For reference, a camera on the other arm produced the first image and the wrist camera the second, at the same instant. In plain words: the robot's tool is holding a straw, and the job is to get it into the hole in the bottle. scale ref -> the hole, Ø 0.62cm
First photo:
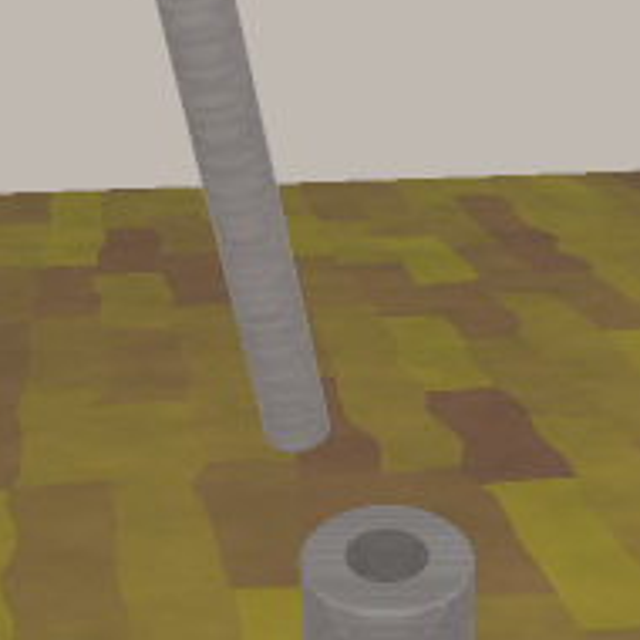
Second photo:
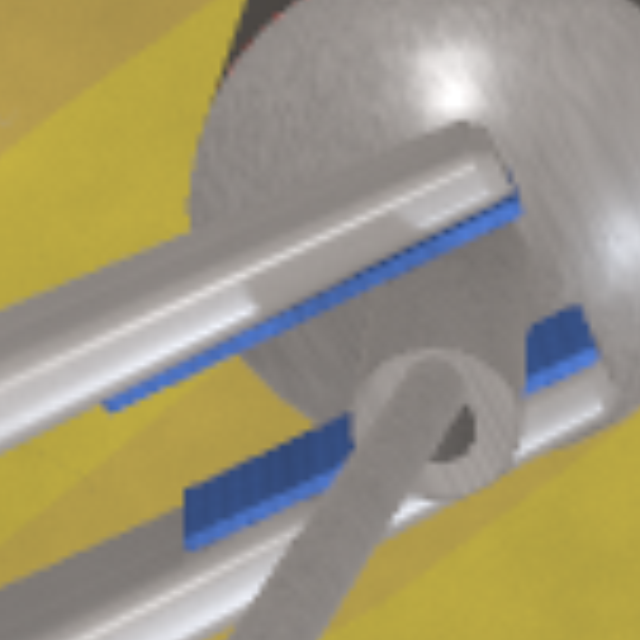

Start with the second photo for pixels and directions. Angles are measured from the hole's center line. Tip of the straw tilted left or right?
Right

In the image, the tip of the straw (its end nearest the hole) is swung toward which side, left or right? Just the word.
right

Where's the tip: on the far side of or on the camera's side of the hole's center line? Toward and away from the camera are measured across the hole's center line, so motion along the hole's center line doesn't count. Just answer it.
camera's side

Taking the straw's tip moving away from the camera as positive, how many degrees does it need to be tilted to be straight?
-4°

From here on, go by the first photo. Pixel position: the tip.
(298, 430)

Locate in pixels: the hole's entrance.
(386, 554)

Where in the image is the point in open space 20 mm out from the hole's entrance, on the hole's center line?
(386, 317)

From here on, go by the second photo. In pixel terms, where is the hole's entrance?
(435, 427)

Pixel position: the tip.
(434, 388)

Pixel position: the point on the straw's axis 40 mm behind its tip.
(290, 612)

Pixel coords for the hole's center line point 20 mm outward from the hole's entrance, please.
(421, 552)

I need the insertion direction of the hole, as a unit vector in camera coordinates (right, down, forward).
[0.22, -0.41, 0.88]

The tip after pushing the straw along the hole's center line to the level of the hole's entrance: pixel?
(440, 340)

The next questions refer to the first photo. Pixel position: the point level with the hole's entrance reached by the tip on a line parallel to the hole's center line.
(301, 524)

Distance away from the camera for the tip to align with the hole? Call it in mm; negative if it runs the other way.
-3.8

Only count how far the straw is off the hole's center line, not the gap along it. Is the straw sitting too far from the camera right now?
Yes
